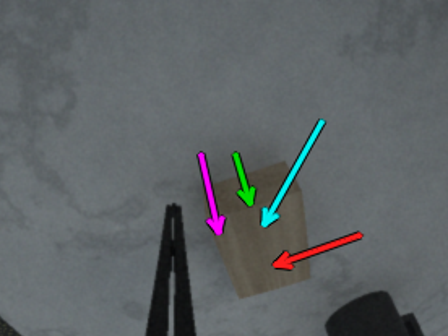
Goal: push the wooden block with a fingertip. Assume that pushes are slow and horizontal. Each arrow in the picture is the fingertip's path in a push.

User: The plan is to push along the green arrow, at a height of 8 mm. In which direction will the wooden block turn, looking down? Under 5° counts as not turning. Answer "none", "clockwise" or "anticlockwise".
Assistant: none
